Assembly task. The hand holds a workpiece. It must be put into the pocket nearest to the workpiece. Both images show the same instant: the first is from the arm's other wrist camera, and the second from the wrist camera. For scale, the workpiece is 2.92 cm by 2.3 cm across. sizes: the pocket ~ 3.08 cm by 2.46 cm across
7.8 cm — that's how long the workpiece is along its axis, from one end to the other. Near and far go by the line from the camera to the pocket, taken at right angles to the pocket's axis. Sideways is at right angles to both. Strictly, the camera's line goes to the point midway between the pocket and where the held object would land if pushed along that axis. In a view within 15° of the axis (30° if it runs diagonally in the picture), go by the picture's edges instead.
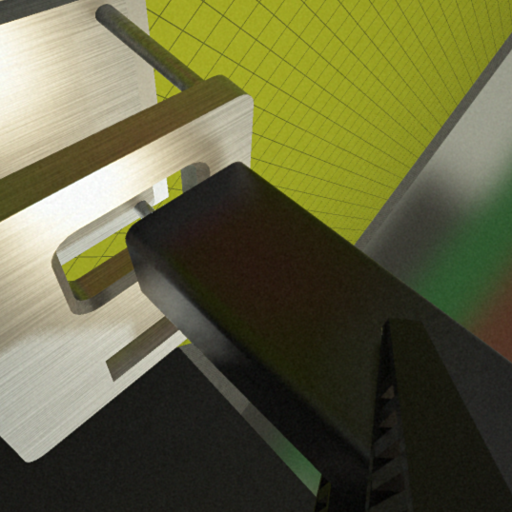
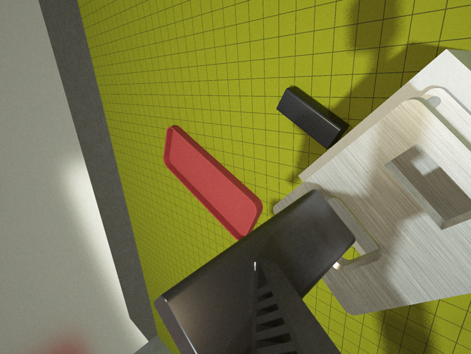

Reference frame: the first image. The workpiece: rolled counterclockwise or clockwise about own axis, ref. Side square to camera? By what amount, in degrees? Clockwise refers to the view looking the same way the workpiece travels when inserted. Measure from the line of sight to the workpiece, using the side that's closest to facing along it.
23.1 degrees clockwise

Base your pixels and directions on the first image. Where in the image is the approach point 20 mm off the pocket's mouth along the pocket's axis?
(205, 301)

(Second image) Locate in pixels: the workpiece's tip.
(320, 222)

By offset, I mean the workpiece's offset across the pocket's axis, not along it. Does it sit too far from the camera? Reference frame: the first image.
Yes.

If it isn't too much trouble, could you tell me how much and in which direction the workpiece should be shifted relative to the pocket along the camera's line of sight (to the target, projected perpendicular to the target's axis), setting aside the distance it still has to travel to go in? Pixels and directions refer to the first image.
3.2 mm toward the camera

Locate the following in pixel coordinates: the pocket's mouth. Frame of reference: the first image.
(143, 238)

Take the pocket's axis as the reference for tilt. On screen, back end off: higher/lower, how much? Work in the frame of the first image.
Higher, 2.0°

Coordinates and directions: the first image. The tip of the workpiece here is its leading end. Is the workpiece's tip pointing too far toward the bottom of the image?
Yes

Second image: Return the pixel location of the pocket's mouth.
(336, 234)

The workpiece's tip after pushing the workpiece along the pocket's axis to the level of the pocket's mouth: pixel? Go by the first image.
(180, 214)

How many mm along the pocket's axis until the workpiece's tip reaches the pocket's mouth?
4.3 mm

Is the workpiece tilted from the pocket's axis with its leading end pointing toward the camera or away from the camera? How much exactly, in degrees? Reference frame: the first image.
6.5 degrees away

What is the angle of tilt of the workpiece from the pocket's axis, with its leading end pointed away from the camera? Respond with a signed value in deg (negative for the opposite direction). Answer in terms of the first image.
6.5

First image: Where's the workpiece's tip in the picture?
(193, 226)

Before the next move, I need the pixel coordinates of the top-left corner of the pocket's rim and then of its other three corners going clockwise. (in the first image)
(57, 248), (201, 163), (204, 230), (83, 313)

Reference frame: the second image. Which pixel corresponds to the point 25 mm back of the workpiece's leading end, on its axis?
(287, 250)

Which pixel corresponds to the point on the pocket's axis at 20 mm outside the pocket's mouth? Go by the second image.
(316, 255)

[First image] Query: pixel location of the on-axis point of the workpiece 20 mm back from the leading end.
(256, 280)

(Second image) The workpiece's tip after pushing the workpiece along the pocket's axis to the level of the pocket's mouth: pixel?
(324, 218)

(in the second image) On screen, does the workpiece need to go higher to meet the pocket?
No
